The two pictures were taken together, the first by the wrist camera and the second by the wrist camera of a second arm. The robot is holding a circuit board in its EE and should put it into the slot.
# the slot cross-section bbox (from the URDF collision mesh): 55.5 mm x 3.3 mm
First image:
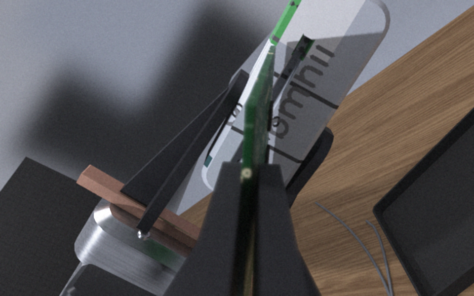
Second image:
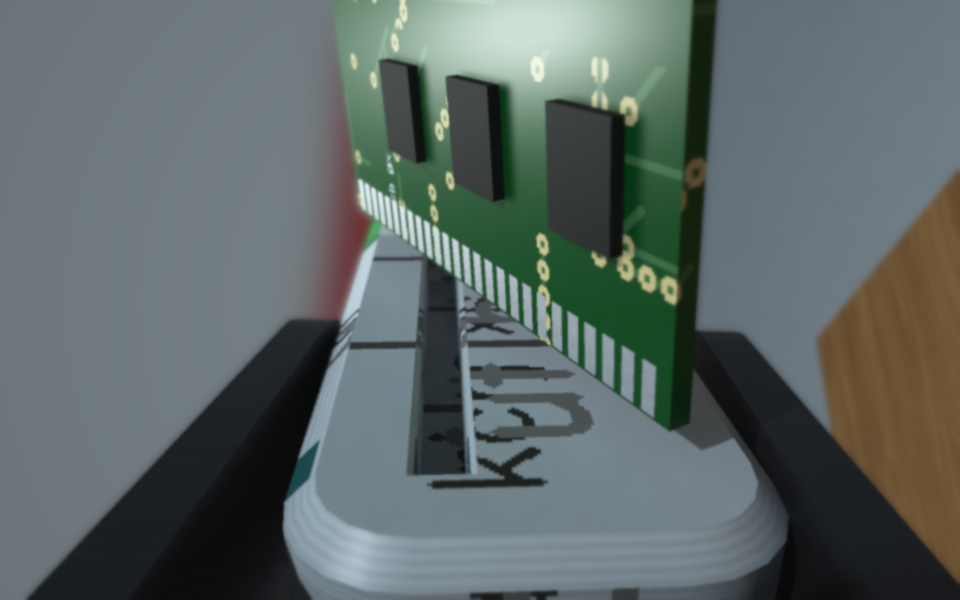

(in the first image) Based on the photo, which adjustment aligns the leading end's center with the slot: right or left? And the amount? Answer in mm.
0 mm

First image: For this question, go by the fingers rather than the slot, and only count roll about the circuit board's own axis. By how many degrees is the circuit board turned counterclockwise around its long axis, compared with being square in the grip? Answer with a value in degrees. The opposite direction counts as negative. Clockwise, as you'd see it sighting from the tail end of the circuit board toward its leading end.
-0.6

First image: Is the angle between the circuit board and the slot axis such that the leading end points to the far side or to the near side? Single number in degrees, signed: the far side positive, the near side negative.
-0.6

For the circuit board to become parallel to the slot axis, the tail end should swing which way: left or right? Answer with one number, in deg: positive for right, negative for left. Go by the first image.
5.4

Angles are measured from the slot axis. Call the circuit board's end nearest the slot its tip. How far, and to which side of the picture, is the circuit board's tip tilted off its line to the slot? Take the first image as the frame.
5.4° to the right

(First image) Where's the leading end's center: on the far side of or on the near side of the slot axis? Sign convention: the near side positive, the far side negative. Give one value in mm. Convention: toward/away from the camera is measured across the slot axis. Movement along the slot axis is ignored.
-4

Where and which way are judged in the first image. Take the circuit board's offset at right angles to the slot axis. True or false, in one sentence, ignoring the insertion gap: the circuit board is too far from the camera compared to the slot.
True, it is too far from the camera.

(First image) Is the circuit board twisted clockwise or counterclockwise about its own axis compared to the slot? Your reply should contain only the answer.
counterclockwise

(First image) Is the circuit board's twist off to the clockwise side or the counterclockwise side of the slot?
counterclockwise
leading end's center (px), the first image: [267, 128]
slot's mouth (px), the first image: [264, 113]
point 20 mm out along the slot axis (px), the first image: [265, 133]
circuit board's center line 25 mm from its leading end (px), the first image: [260, 159]
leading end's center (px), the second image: [472, 283]
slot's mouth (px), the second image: [441, 301]
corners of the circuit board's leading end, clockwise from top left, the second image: [361, 211], [374, 208], [681, 420], [661, 428]
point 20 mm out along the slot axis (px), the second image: [438, 81]
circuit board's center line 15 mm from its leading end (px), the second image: [460, 113]
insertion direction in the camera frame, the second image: [-0.01, 0.93, 0.36]
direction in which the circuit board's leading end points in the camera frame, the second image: [0.06, 0.90, 0.42]
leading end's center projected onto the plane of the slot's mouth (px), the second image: [472, 315]
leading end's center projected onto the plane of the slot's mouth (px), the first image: [266, 125]

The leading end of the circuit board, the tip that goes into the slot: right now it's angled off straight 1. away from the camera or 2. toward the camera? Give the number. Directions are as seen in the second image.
1

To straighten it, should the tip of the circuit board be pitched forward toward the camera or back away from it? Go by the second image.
The tip should be pitched forward toward the camera.
